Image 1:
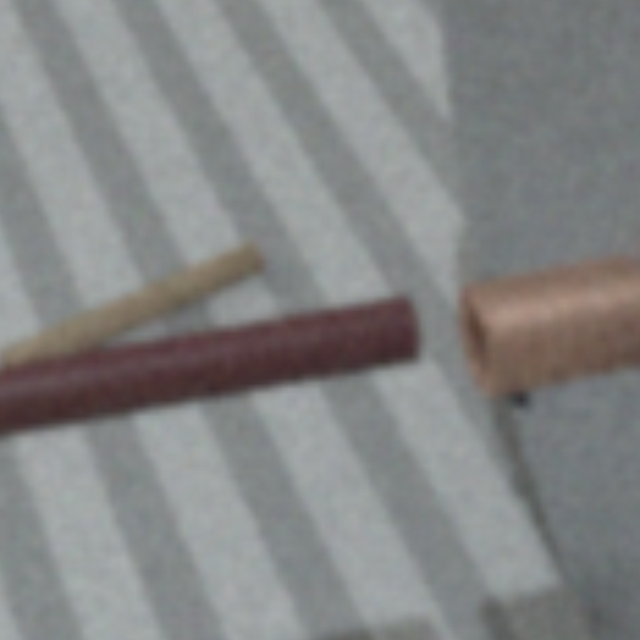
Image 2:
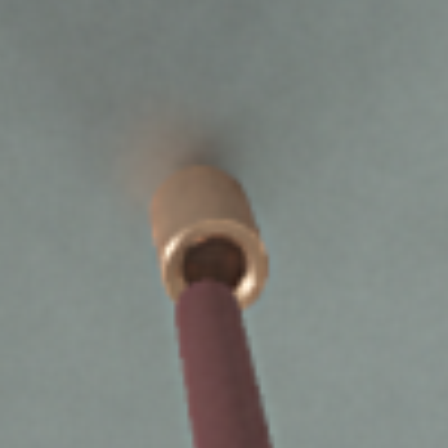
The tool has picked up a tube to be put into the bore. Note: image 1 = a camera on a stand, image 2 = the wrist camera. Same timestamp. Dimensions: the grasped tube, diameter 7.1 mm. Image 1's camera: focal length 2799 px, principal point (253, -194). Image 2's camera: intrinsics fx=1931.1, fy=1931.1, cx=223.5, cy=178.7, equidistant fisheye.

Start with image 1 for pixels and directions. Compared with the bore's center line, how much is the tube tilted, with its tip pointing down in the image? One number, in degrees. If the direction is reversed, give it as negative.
0.9
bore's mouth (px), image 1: (474, 341)
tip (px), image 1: (411, 328)
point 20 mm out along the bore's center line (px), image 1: (284, 379)
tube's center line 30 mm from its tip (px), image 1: (123, 380)
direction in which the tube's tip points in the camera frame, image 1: [0.97, -0.13, 0.23]
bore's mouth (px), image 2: (215, 271)
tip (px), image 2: (207, 311)
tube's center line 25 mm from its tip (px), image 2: (227, 417)
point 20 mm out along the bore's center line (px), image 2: (237, 349)
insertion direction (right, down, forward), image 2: [-0.11, -0.34, 0.93]
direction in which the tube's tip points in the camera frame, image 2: [-0.08, -0.33, 0.94]
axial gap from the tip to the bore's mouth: 6.1 mm
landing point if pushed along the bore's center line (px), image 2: (201, 288)
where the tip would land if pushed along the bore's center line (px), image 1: (468, 317)
